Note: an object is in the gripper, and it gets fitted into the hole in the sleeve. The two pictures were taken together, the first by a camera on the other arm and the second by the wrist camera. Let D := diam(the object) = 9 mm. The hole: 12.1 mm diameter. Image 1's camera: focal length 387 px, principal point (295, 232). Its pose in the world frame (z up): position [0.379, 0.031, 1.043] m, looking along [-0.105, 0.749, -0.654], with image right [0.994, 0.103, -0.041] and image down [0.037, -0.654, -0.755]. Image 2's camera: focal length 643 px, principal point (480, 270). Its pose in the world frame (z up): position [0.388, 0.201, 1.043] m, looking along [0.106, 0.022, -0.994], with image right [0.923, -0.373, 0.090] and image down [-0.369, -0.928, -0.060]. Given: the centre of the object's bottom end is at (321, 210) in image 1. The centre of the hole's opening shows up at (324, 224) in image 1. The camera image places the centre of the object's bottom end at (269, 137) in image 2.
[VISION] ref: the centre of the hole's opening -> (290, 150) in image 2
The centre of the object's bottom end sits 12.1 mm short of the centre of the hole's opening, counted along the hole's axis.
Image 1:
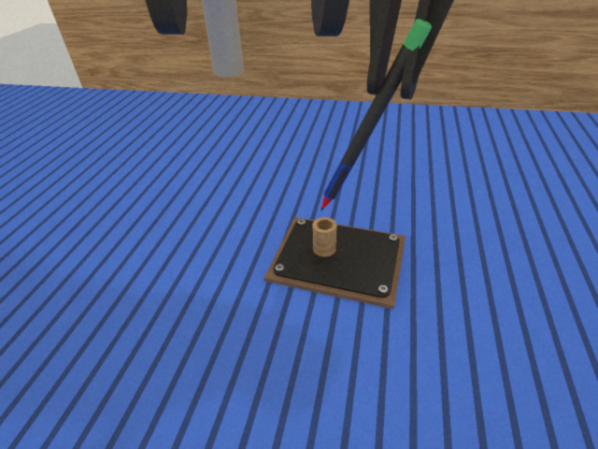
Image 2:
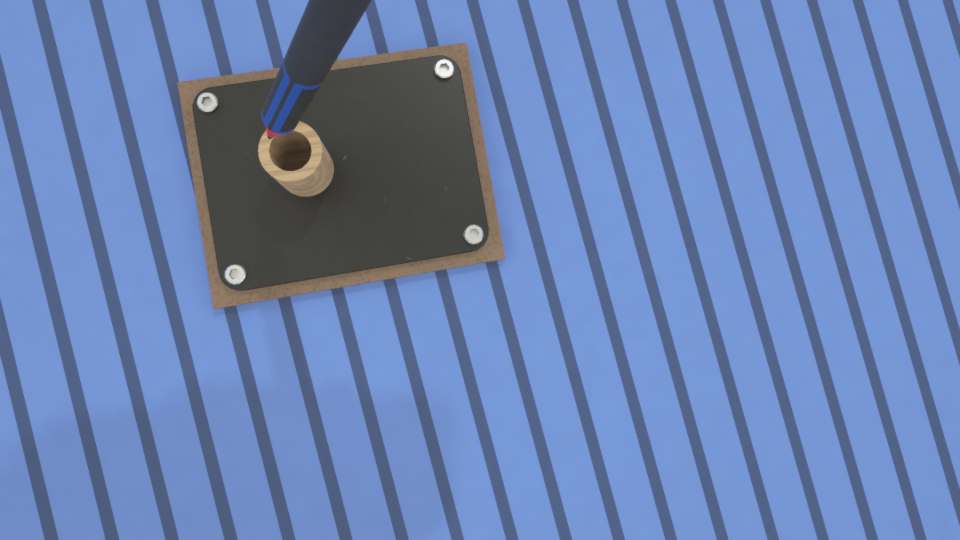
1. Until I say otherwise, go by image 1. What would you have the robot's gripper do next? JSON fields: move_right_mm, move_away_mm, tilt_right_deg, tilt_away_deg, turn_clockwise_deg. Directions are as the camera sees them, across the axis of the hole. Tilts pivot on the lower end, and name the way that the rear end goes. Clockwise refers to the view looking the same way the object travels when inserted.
{"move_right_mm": 2.6, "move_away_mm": -1.9, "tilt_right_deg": -22, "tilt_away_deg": 5, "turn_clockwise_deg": 0}
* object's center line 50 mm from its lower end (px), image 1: (349, 158)
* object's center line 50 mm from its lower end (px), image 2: (309, 58)
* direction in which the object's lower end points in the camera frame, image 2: [-0.45, 0.14, 0.88]
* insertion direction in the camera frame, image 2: [-0.09, 0.06, 0.99]
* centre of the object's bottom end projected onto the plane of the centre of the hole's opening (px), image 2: (279, 148)
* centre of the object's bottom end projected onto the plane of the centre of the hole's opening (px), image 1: (321, 223)
